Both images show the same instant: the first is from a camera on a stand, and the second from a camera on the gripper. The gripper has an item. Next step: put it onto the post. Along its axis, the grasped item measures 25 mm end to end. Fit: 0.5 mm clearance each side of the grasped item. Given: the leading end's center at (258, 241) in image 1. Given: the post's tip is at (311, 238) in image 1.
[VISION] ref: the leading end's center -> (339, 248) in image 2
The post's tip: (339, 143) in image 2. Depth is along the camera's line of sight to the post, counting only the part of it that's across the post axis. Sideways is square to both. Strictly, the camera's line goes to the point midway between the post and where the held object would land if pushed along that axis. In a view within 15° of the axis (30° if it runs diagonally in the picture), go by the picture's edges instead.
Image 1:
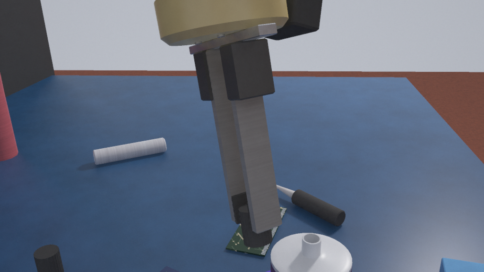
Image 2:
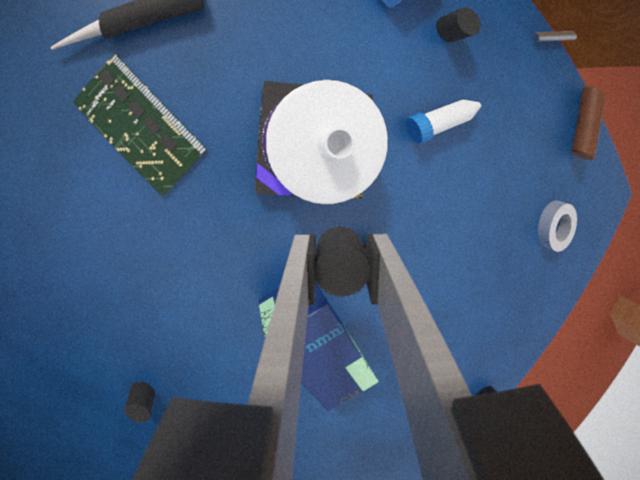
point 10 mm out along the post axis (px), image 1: (312, 226)
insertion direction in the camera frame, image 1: [0.03, 0.92, 0.38]
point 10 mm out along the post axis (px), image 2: (347, 143)
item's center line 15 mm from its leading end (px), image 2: (341, 261)
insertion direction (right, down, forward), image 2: [-0.26, -0.29, 0.92]
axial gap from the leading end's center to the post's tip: 1.17 cm
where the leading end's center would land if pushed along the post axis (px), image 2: (332, 240)
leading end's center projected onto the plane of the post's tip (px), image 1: (258, 255)
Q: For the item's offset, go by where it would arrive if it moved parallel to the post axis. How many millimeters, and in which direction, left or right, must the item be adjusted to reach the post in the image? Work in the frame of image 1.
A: 37.5 mm, right
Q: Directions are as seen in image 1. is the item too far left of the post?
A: yes
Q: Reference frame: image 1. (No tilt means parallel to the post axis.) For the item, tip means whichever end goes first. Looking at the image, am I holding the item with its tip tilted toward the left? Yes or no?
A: No
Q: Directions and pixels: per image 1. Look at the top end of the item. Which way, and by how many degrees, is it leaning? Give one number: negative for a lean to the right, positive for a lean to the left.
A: +9°
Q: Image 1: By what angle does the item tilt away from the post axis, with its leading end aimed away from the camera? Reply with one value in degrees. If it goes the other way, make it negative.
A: -12
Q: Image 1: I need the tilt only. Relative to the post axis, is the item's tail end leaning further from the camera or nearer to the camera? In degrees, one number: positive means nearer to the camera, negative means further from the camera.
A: -12
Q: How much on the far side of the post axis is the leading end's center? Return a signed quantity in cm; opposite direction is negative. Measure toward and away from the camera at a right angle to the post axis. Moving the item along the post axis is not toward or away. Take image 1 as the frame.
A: -2.27
